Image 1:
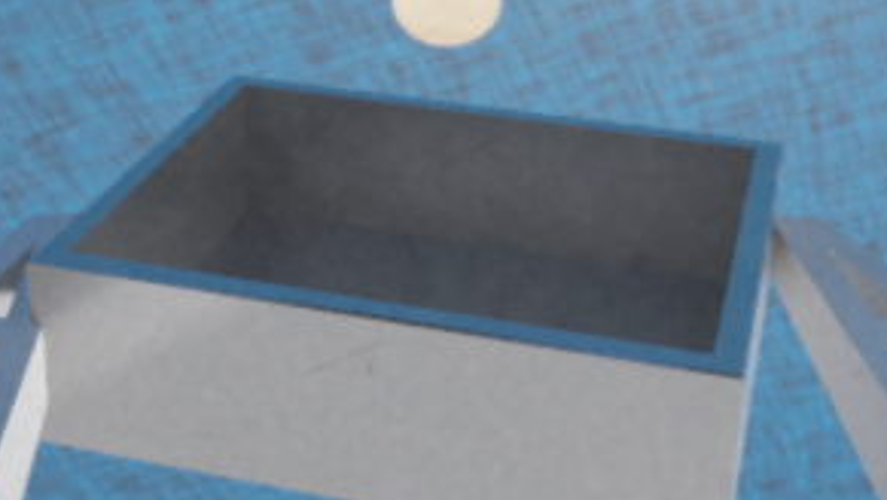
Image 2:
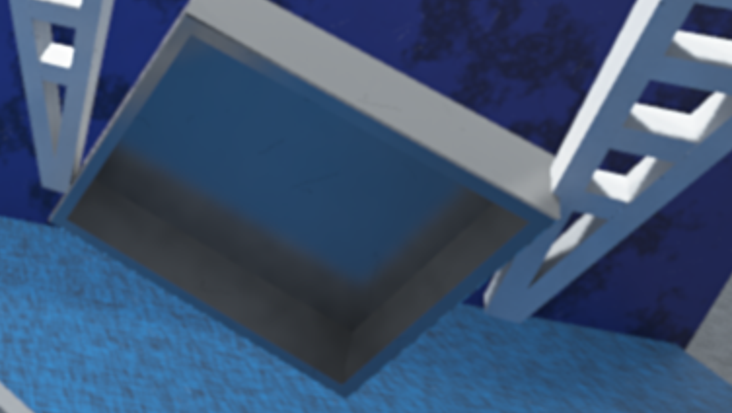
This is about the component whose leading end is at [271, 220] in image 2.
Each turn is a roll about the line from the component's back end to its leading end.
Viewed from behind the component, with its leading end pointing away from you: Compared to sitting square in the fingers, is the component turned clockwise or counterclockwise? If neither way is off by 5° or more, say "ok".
Counterclockwise
